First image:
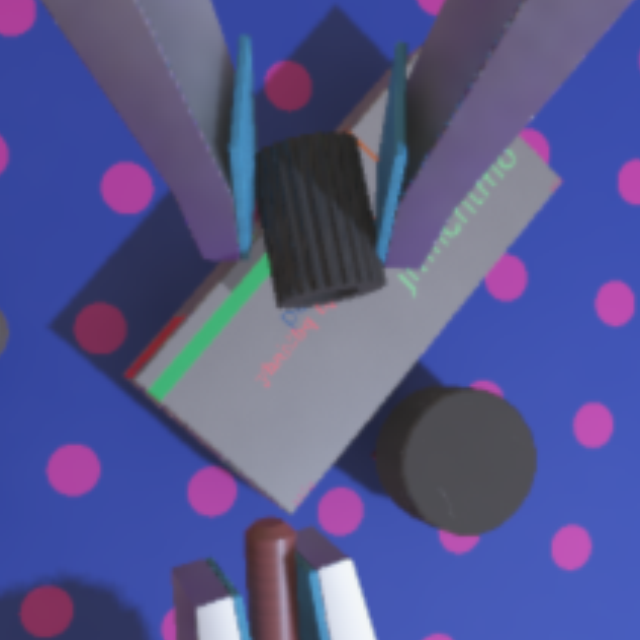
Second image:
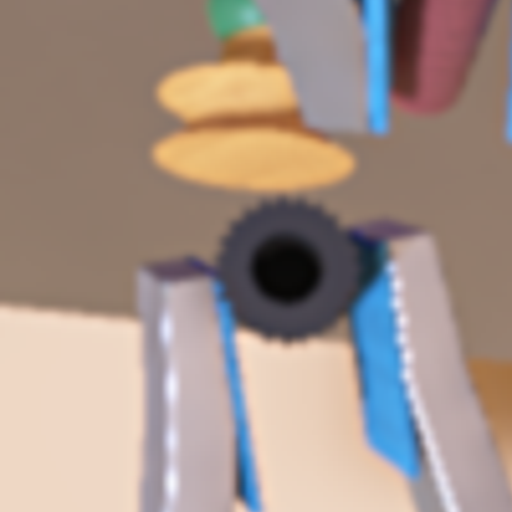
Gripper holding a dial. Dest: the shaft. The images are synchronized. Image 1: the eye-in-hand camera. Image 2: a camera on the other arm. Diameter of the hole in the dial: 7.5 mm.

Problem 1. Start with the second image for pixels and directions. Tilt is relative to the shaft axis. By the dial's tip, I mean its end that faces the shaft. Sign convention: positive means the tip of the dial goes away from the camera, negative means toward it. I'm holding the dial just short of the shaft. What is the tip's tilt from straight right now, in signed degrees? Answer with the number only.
-17
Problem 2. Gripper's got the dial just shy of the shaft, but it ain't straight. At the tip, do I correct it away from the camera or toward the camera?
Away
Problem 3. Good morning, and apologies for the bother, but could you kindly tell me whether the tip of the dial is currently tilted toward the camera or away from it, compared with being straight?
Toward
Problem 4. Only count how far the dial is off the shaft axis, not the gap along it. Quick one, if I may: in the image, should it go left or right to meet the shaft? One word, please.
right
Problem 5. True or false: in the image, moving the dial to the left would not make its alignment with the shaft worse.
False
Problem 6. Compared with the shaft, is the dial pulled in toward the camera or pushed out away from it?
Pulled in
